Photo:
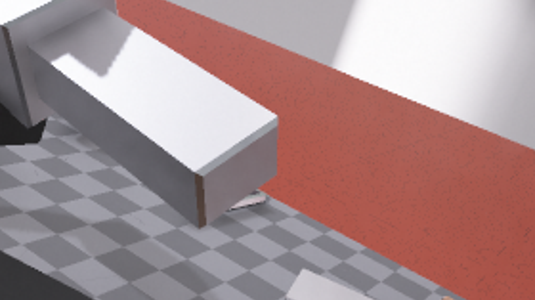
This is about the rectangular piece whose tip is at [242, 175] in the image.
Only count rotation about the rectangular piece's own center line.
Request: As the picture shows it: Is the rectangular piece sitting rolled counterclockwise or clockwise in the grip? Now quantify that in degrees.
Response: 31° counterclockwise

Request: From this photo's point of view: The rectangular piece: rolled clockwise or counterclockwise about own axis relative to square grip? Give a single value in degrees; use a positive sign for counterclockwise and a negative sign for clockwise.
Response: 31

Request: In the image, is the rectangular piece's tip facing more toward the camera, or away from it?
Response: toward

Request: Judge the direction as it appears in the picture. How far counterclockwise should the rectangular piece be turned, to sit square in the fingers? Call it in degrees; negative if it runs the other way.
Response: -31

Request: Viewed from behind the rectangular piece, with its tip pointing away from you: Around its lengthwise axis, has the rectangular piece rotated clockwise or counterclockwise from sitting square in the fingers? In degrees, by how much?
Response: 31° clockwise
